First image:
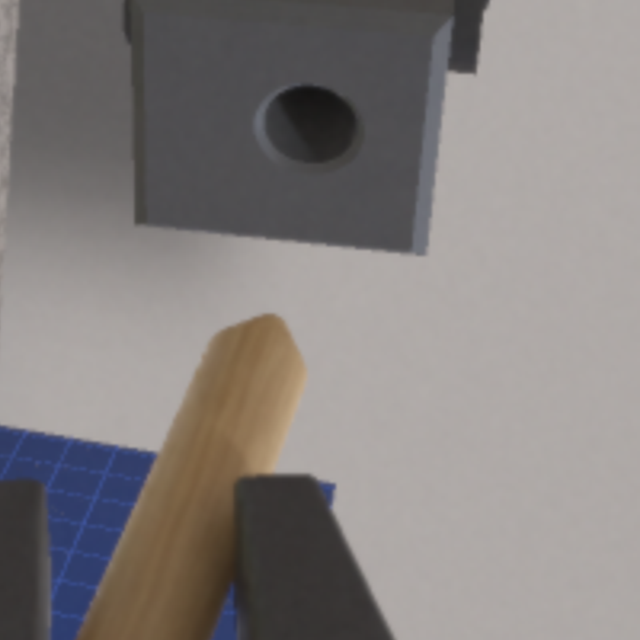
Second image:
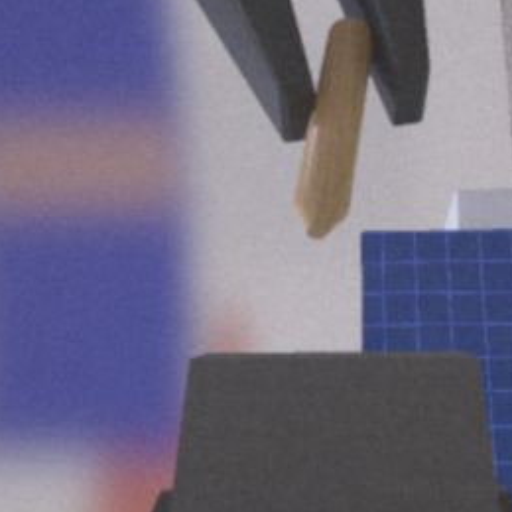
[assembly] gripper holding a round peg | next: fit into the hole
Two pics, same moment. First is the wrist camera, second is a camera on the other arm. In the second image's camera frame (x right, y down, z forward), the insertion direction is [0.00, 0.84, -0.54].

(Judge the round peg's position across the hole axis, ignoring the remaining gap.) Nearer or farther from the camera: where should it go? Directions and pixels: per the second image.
nearer

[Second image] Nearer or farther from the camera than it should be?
farther

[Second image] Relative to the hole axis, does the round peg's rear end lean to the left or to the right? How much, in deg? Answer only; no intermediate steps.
right, 7°
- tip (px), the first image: x=271, y=326
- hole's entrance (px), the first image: x=309, y=129
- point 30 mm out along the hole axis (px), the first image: x=273, y=306
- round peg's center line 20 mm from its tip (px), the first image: x=212, y=473
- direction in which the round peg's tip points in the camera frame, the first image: [0.32, -0.57, 0.76]
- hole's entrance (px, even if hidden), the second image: x=312, y=396
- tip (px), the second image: x=316, y=233
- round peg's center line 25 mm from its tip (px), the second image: x=335, y=127
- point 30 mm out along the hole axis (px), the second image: x=315, y=224
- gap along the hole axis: 30.1 mm
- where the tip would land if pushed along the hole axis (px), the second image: x=313, y=403
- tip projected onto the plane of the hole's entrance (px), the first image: x=307, y=147
